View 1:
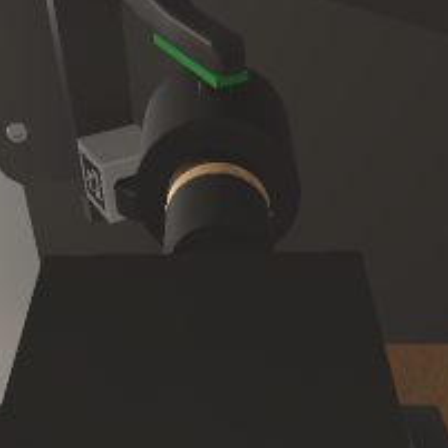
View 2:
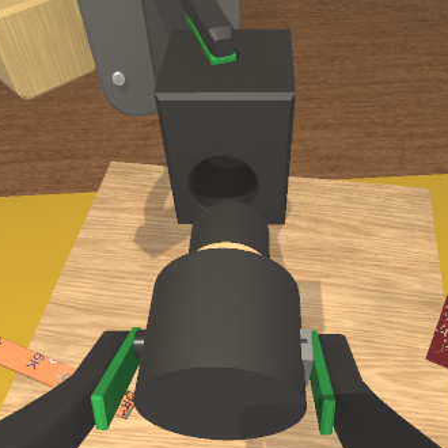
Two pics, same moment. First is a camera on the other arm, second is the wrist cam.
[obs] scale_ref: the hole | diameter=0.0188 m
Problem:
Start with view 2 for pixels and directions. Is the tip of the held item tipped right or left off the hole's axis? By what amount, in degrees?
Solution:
0 degrees
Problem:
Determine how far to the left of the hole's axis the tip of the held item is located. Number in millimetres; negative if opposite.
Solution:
-3
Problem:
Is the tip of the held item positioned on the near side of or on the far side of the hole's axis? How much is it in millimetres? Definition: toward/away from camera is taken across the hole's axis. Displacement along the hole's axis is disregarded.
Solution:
near side, 4 mm
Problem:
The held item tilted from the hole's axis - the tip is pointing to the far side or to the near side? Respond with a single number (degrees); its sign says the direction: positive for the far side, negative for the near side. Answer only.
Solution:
0
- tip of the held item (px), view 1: [219, 267]
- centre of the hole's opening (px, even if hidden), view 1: [246, 334]
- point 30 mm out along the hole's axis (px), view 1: [240, 218]
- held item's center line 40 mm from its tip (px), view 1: [217, 150]
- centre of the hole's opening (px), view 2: [223, 187]
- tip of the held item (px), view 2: [230, 228]
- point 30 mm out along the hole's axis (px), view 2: [216, 269]
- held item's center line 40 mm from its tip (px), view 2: [222, 376]
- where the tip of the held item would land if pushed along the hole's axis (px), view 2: [234, 175]
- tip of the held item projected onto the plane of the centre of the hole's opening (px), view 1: [220, 351]
